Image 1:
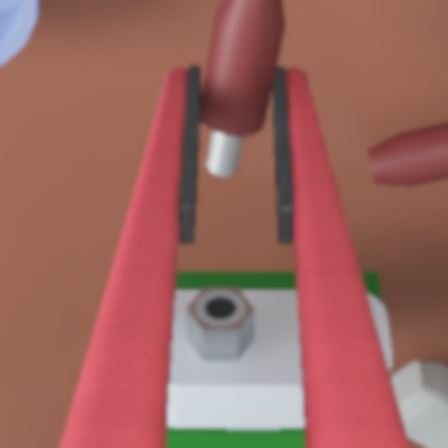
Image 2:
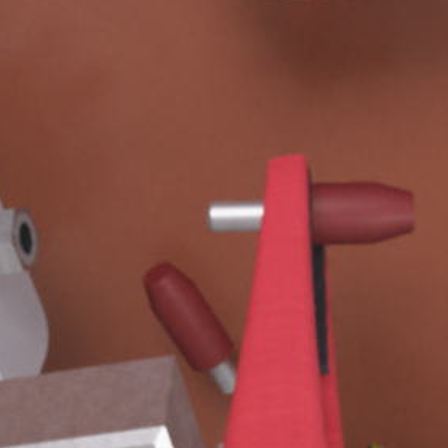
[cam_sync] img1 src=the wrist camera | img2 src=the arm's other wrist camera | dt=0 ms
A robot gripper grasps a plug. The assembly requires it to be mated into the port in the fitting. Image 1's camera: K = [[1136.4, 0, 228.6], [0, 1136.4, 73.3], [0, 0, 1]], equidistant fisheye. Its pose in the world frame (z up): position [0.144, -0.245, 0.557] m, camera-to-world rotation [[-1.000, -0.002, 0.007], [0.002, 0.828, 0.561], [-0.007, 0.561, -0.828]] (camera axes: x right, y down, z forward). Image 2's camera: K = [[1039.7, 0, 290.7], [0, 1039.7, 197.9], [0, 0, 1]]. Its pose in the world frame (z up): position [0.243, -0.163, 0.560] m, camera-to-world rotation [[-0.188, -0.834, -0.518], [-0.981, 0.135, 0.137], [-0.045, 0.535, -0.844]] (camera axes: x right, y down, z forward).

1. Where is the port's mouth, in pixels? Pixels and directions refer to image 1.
x=220, y=308
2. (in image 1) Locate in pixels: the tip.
x=221, y=169
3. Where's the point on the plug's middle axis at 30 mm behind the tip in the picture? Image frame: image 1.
x=250, y=17
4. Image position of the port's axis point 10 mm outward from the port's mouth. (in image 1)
x=220, y=270
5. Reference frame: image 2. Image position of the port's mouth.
x=25, y=238
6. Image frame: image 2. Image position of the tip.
x=208, y=216
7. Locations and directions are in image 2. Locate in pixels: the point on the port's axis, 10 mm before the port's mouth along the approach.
x=77, y=231
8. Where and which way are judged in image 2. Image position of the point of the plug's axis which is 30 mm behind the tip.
x=376, y=212
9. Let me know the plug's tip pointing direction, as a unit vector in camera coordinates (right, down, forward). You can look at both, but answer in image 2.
[-1.00, 0.02, 0.02]
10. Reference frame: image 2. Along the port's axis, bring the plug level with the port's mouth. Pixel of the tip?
x=25, y=241
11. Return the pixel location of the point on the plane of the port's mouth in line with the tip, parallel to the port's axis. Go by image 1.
x=222, y=309
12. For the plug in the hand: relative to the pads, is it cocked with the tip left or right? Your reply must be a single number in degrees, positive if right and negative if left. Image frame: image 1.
-9
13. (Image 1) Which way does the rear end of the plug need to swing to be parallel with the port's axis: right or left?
left
